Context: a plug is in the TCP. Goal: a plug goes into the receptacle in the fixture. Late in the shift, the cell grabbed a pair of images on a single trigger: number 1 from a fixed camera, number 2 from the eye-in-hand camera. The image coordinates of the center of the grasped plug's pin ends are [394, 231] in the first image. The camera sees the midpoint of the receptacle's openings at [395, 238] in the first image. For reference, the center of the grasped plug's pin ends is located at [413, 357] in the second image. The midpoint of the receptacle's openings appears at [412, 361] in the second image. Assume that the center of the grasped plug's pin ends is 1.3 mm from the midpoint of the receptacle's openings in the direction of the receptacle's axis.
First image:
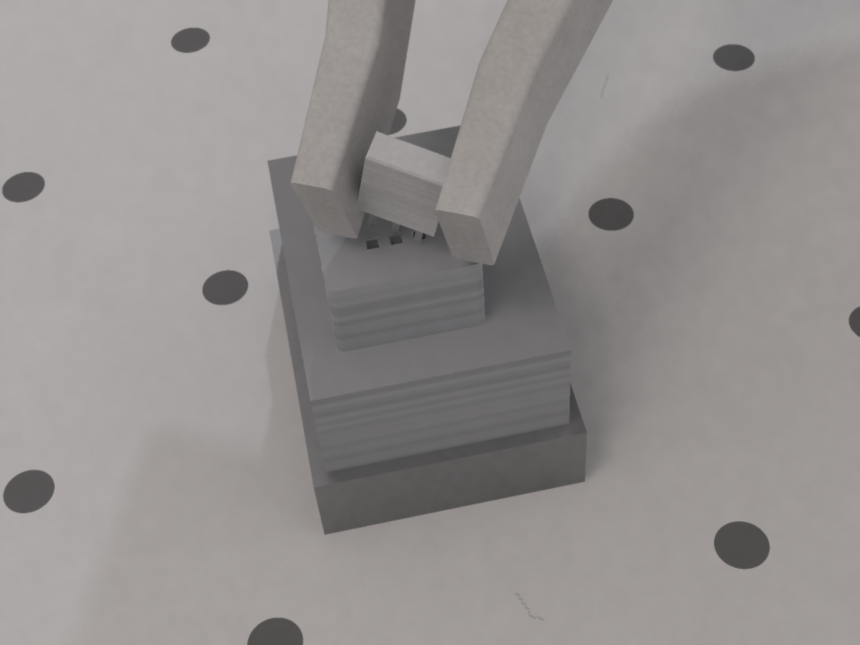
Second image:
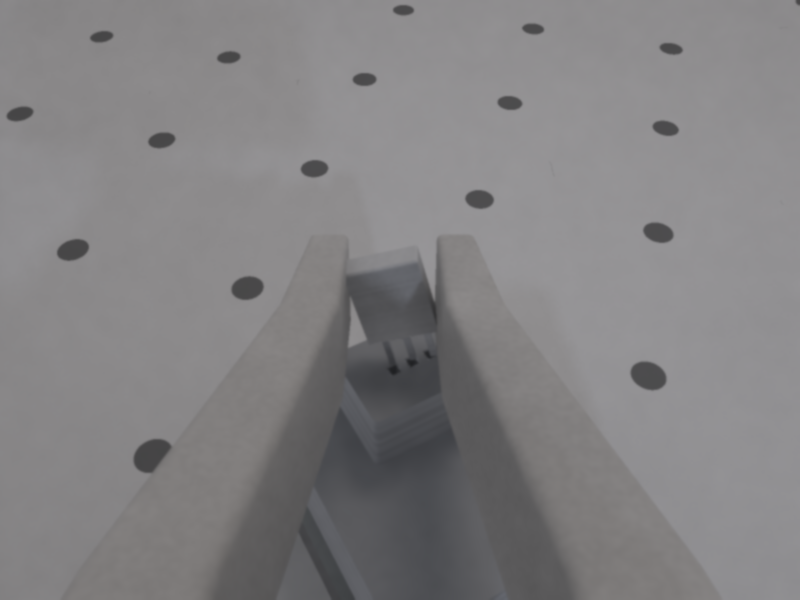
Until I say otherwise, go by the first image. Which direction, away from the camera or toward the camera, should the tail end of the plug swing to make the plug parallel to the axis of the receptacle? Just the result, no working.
away
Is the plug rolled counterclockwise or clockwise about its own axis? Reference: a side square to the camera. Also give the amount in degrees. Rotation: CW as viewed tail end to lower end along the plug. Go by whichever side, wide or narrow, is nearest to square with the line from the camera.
clockwise, 7°
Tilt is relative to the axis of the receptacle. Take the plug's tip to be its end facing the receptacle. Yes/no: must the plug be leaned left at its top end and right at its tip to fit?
yes
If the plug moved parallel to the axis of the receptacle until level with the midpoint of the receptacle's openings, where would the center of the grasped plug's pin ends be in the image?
[395, 237]
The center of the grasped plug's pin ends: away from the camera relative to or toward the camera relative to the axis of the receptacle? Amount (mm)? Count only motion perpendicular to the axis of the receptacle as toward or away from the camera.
away, 0.3 mm
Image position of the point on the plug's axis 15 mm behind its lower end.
[407, 179]
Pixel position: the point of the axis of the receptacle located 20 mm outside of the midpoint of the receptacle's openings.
[383, 137]
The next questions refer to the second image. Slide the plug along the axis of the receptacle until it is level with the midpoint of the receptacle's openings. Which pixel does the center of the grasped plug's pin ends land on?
[413, 362]
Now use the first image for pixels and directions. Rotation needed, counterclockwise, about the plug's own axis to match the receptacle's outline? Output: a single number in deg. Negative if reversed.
+29
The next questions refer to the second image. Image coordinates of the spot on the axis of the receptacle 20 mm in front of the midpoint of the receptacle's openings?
[415, 280]
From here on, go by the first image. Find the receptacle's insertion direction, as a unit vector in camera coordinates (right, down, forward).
[0.06, 0.64, 0.77]
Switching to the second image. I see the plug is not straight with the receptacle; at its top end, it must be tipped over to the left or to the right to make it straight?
It must be tipped to the right.
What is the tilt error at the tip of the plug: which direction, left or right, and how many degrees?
Right, 16°
